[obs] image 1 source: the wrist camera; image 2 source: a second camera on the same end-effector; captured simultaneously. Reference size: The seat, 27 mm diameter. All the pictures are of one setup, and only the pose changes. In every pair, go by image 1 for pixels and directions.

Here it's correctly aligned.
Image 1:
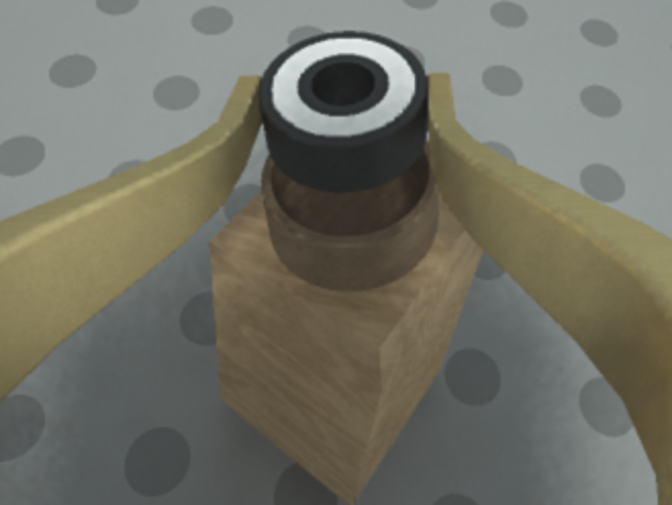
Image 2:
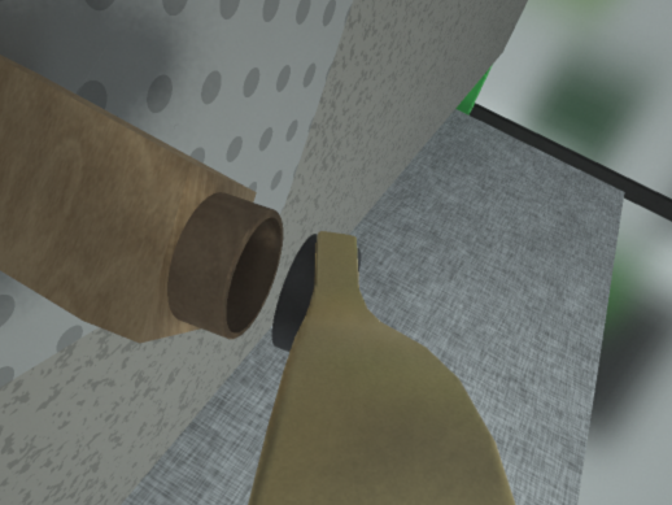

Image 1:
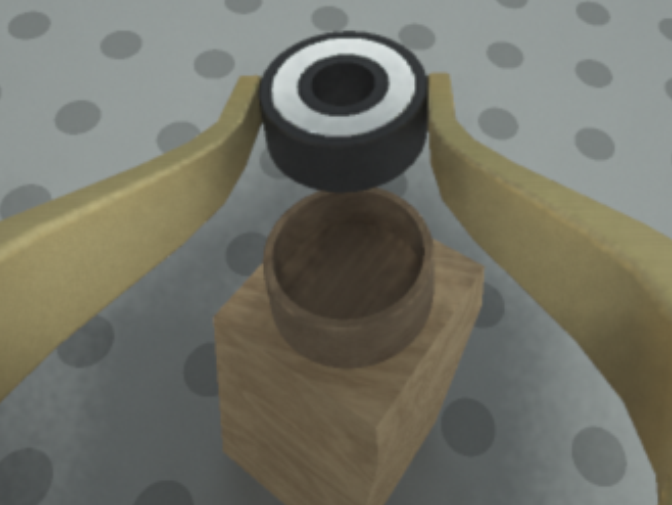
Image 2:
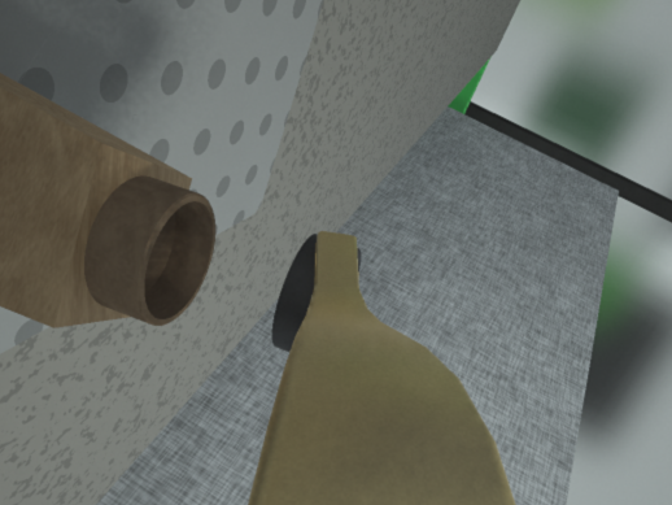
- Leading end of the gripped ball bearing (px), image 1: [346, 129]

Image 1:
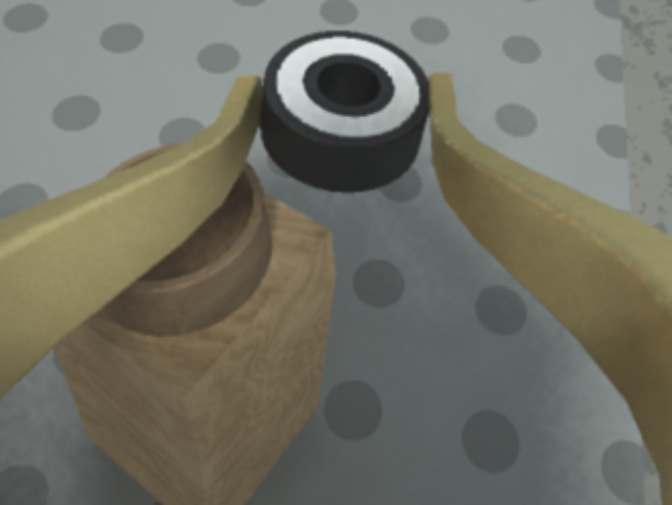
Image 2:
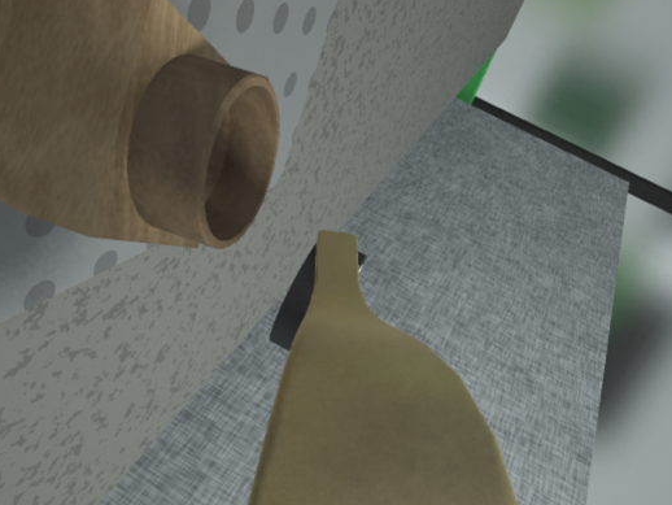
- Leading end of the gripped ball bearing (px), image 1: [341, 128]

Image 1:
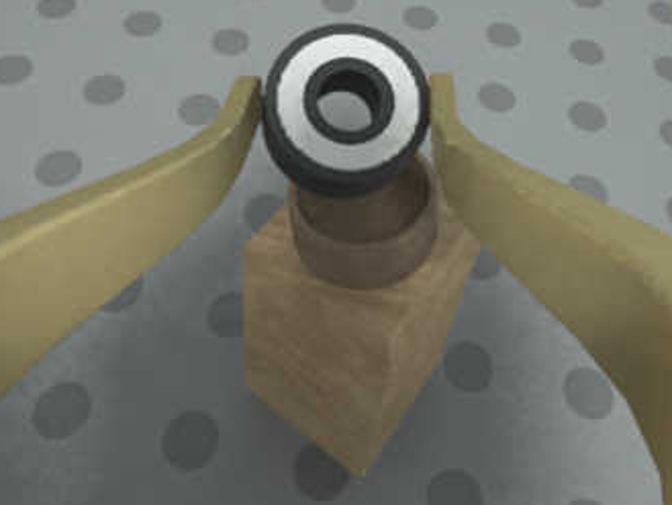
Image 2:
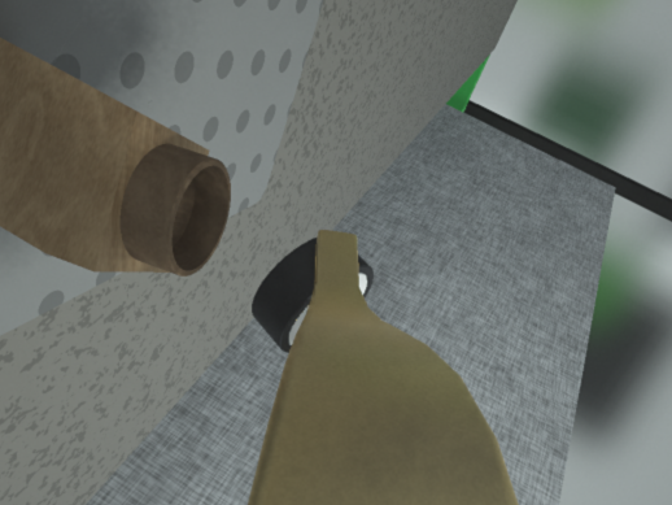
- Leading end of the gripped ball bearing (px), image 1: [341, 119]

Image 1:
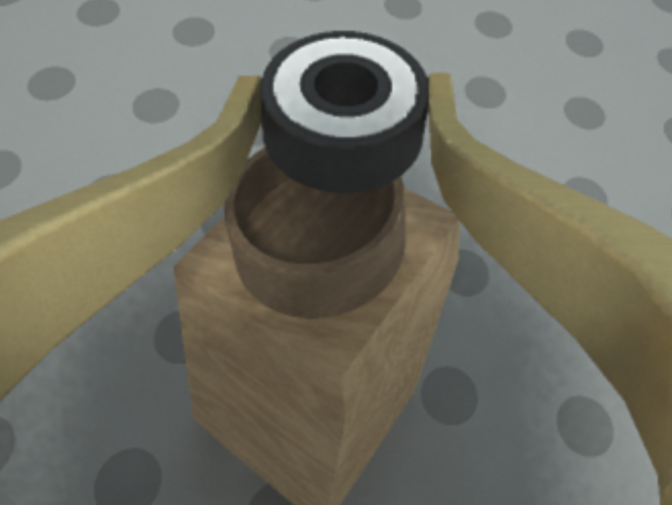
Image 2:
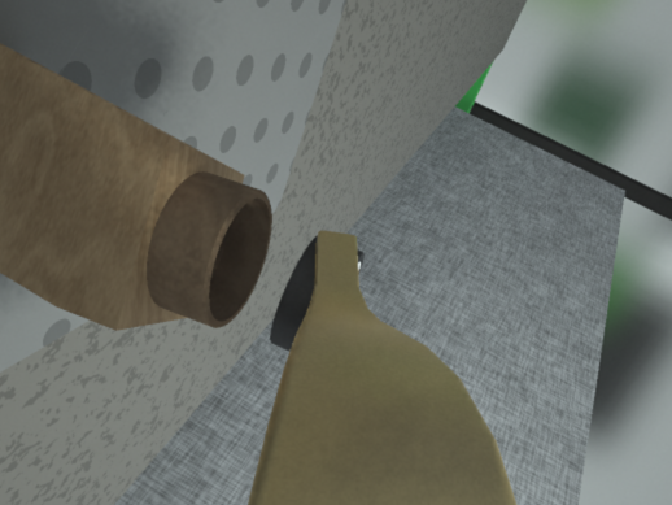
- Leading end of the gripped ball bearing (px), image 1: [343, 128]

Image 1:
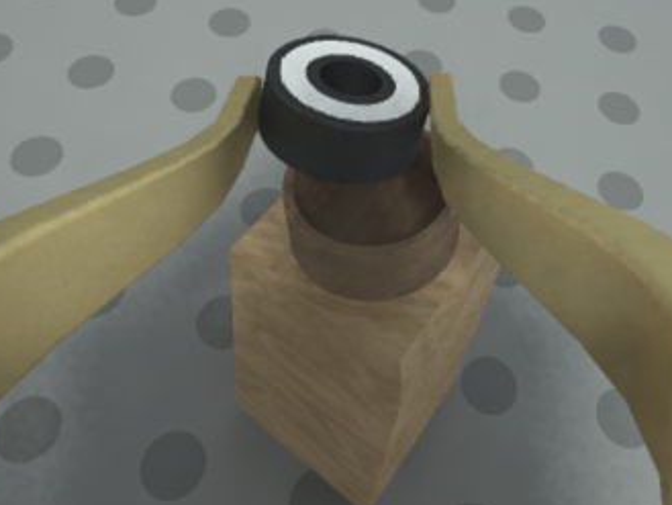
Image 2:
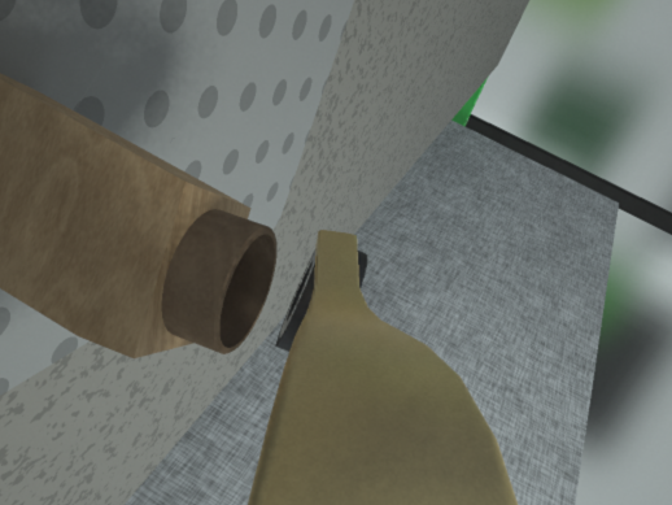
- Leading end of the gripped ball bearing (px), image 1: [338, 130]
